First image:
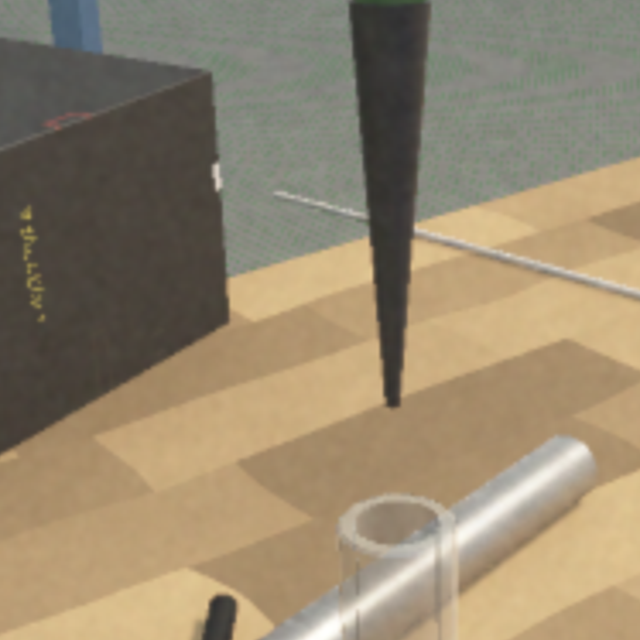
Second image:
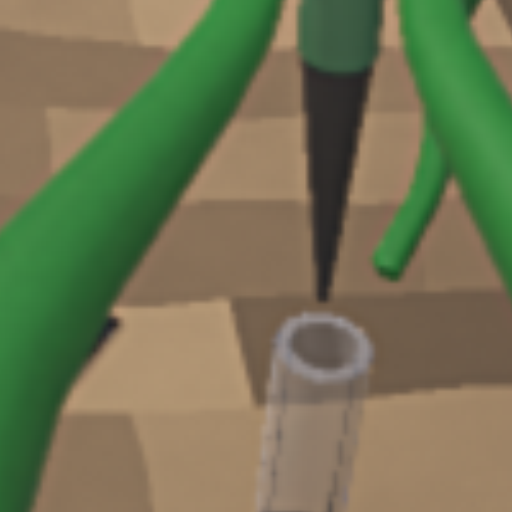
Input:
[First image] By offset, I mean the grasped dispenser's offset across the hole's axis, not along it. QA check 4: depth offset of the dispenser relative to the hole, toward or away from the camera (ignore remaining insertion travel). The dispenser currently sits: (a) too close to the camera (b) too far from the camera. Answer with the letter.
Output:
b

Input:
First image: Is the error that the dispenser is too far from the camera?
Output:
Yes

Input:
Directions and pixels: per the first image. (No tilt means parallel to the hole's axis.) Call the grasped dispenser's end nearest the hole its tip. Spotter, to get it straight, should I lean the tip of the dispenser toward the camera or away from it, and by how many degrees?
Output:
Away from the camera, 7°
